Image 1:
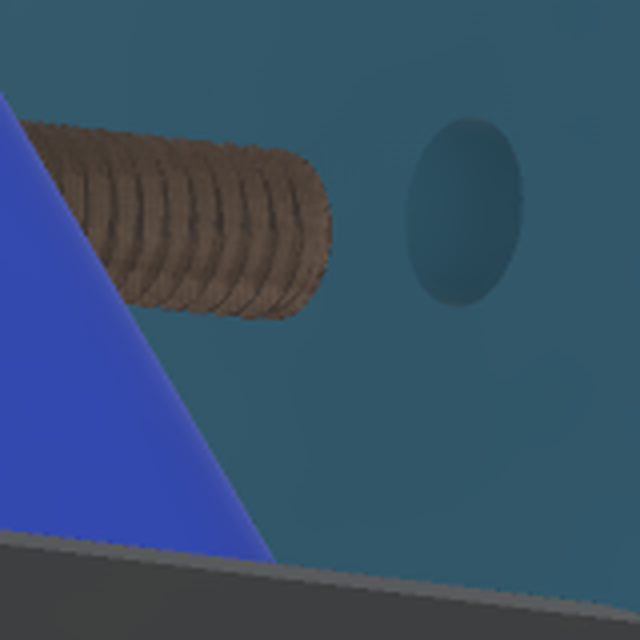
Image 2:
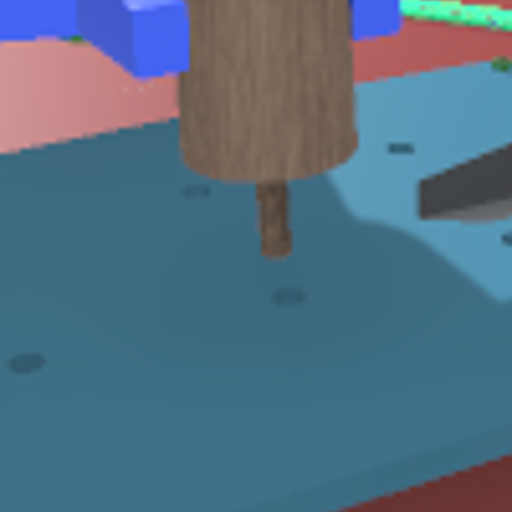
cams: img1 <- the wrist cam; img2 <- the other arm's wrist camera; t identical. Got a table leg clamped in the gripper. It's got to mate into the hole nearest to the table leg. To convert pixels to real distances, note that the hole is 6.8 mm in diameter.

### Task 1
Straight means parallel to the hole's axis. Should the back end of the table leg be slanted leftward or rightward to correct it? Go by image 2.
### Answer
It should be slanted rightward.
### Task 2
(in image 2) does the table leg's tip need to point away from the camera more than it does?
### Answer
yes
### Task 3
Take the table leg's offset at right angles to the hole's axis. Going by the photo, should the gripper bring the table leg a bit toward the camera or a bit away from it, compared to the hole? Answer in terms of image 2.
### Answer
A bit toward the camera, 2.5 mm.
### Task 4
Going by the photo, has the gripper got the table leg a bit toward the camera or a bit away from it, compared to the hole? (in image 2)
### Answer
A bit away from the camera, 2.5 mm.
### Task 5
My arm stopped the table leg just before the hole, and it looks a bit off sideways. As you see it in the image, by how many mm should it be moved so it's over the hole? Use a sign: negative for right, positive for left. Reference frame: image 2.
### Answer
-1.9 mm
